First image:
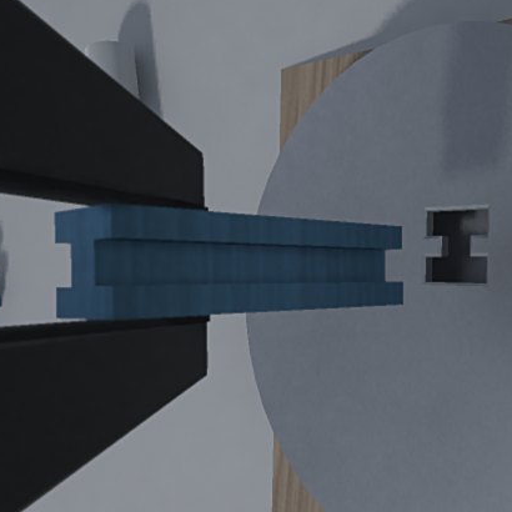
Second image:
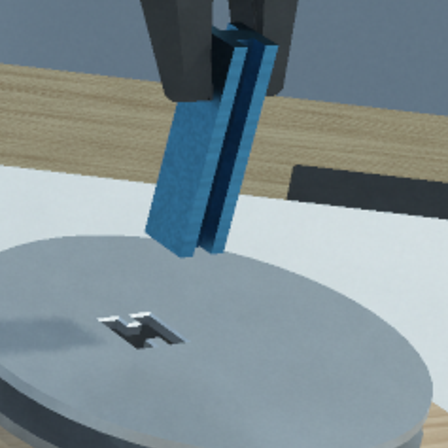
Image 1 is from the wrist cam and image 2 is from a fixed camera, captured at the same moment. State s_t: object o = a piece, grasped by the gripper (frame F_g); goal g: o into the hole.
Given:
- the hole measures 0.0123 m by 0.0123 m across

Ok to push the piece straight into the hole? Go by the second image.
No. Swing the piece's tail end 2 deg left, pivoting on its leading end. Turn it 2 deg clockwise, as seen from its tail end. Shift the piece 3.9 mm left and 1.7 mm toward the camera. Then slide it straight in.
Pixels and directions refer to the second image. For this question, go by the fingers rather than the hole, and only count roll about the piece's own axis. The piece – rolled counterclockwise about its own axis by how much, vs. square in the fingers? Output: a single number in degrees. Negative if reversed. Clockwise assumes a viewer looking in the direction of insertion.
0
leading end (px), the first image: (373, 266)
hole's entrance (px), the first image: (454, 245)
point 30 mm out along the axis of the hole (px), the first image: (329, 233)
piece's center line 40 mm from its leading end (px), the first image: (116, 263)
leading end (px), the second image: (183, 242)
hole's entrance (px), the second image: (143, 330)
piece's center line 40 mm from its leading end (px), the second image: (233, 52)
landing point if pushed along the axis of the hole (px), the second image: (164, 331)
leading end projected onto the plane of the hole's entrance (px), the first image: (446, 270)
